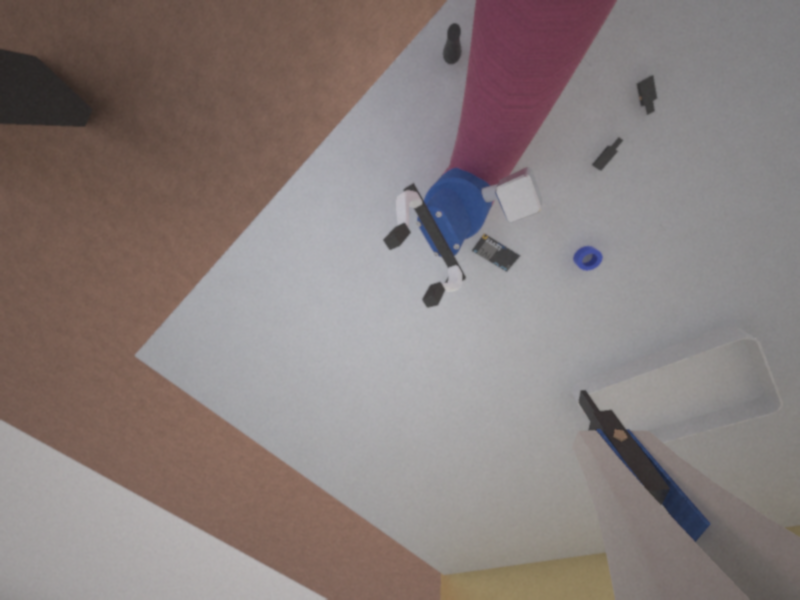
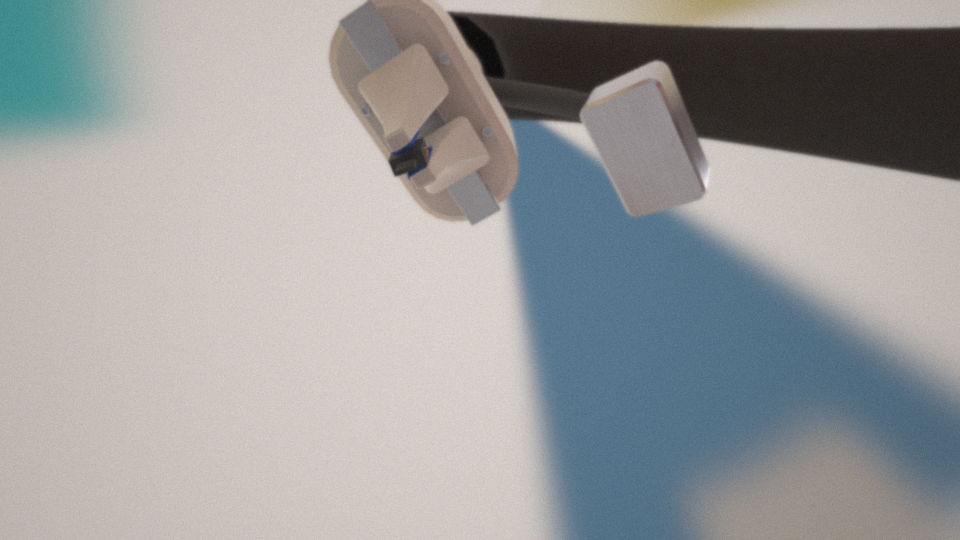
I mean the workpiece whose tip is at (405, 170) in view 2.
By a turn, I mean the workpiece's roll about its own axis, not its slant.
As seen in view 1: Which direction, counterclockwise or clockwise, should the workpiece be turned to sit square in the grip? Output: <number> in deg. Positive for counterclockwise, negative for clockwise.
-11
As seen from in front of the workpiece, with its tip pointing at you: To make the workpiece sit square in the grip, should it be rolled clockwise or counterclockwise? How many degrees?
counterclockwise, 11°
